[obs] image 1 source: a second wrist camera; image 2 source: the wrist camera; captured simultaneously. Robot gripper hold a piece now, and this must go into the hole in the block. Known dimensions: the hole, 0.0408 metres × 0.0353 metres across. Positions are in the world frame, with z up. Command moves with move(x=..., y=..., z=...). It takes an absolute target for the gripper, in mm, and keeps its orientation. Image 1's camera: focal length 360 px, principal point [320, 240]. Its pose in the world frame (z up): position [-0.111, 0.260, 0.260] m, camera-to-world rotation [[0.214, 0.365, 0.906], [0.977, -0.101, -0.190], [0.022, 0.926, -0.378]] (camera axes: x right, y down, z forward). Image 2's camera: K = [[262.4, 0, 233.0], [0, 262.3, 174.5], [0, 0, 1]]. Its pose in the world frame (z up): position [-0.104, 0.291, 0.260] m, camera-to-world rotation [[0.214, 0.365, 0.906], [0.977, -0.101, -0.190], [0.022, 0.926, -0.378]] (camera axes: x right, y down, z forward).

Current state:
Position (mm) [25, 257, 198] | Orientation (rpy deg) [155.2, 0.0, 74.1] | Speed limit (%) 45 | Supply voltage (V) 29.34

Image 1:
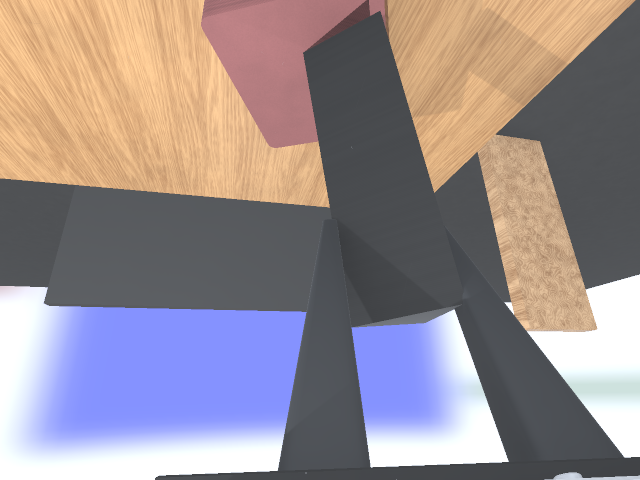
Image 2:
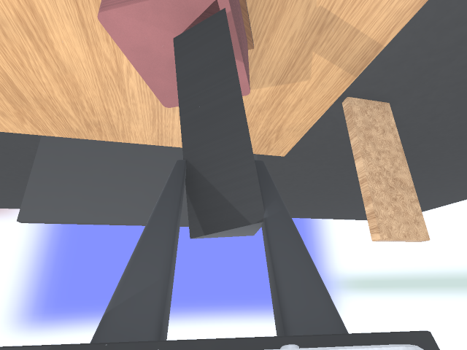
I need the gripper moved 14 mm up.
move(x=25, y=257, z=212)
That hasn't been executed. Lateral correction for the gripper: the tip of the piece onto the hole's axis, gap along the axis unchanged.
move(x=26, y=257, z=198)
